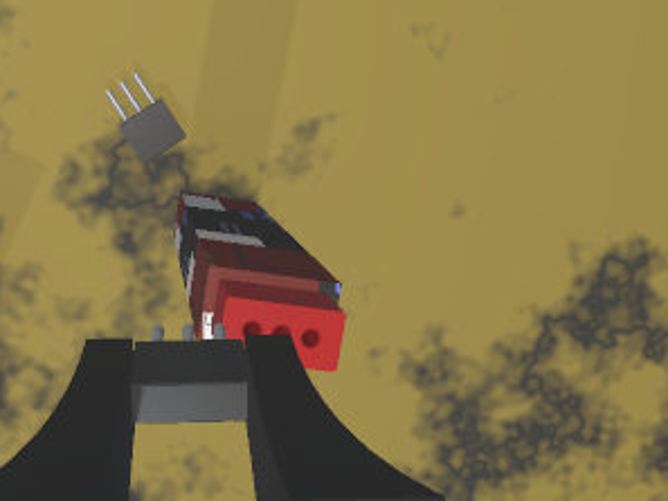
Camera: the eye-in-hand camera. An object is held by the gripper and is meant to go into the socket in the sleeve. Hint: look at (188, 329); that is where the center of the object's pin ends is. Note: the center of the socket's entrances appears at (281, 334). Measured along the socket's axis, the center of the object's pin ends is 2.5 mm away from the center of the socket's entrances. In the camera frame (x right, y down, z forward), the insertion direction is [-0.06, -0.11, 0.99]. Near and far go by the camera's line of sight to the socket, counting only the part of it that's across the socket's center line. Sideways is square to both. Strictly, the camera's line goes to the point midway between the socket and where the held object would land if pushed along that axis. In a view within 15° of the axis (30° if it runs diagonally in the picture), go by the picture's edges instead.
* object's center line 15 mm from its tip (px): (189, 369)

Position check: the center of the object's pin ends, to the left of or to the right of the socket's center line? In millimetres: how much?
14.2 mm left

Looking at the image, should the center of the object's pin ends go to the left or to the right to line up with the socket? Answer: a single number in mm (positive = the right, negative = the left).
14.2

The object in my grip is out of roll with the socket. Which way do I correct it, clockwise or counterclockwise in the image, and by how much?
Clockwise, by 10°.

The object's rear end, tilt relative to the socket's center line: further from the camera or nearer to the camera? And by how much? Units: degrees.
7 degrees further

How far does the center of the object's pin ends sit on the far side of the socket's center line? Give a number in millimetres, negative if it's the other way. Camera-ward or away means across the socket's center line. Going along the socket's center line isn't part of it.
-7.6

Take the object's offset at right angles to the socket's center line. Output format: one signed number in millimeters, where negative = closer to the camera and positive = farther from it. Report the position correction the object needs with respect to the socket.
7.6
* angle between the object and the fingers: 0 degrees

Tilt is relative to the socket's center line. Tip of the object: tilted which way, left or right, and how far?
5° to the right
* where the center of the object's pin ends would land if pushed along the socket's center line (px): (187, 325)
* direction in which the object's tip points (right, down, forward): [-0.02, -0.25, 0.97]
